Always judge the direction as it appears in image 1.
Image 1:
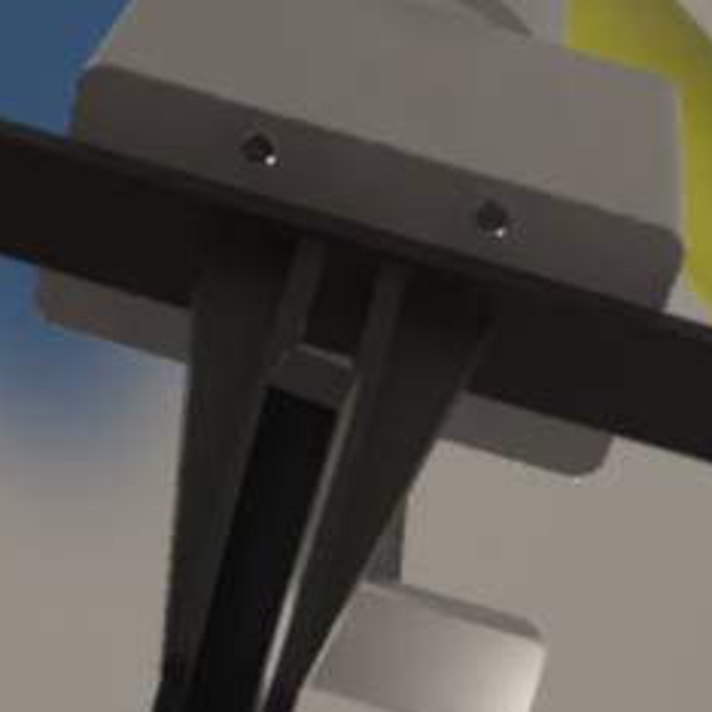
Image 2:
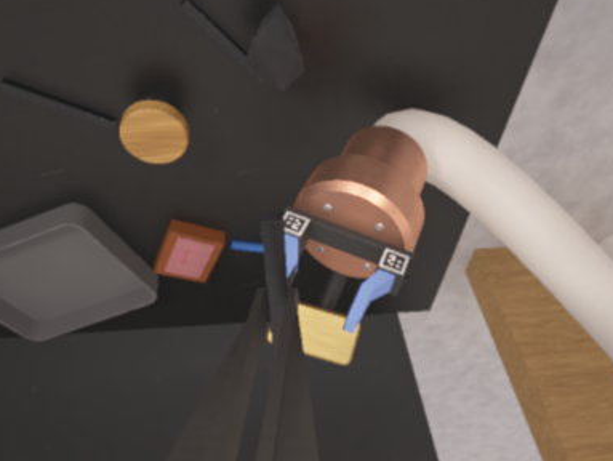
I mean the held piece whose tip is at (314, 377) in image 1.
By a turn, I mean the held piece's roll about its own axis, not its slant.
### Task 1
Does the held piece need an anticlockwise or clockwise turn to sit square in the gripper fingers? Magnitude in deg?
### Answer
9 deg anticlockwise
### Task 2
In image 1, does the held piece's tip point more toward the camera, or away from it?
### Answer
Toward
